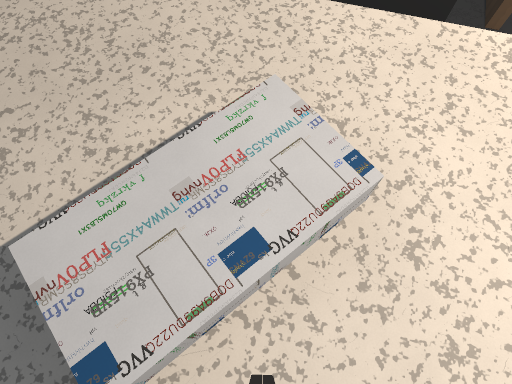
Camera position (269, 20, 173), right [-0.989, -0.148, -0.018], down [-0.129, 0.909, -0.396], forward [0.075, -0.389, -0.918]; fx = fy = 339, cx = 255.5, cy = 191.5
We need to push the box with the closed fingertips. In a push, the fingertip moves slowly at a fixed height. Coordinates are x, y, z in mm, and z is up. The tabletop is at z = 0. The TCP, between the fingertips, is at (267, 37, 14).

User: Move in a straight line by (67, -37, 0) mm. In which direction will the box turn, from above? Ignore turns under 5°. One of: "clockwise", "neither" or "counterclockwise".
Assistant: clockwise
